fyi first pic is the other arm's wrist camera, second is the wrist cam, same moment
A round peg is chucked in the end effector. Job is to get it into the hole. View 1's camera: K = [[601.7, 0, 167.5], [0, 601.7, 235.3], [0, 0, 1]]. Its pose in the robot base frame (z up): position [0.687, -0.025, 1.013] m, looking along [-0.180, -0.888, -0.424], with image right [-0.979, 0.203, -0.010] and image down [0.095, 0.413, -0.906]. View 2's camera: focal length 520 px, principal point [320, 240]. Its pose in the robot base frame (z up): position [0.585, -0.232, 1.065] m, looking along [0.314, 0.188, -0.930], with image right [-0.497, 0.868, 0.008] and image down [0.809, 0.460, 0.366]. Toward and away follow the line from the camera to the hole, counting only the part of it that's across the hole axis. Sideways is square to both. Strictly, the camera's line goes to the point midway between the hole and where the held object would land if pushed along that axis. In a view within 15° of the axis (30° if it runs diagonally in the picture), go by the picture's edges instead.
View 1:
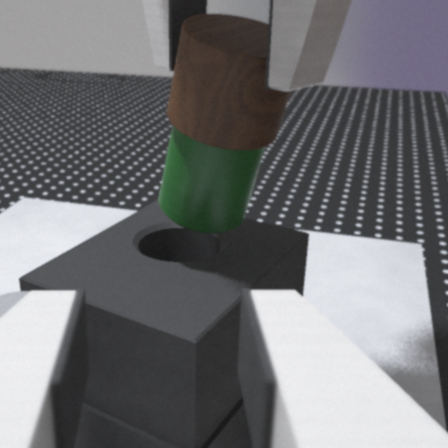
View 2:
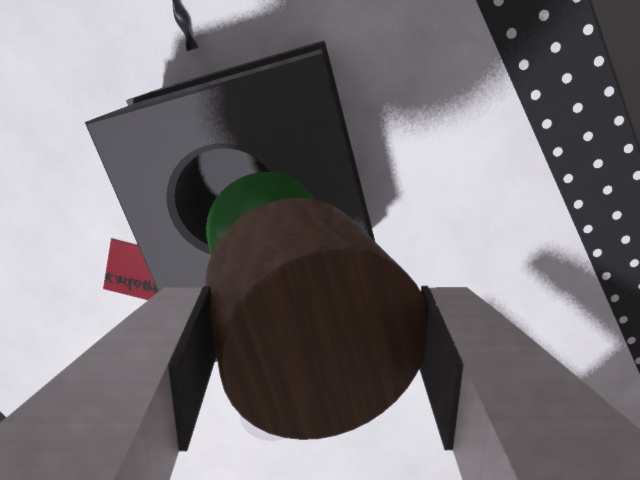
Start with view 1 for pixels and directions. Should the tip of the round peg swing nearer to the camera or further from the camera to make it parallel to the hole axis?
Nearer
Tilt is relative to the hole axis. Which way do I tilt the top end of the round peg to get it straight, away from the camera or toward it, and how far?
Away from the camera, 11 degrees
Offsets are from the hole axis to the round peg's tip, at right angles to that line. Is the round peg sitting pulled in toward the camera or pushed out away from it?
Pulled in toward the camera, 10.3 mm.
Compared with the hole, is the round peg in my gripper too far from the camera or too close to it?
It's too close to the camera.
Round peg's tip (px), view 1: [200, 210]
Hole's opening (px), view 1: [179, 240]
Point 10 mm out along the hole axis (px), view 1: [179, 216]
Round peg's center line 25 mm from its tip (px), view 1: [215, 150]
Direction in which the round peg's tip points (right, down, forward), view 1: [-0.16, 0.79, 0.59]
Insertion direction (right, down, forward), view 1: [0.01, 0.91, 0.42]
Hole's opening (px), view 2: [226, 202]
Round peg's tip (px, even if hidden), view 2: [263, 225]
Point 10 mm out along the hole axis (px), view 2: [221, 213]
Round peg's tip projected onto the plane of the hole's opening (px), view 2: [268, 206]
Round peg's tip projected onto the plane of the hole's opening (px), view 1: [200, 252]
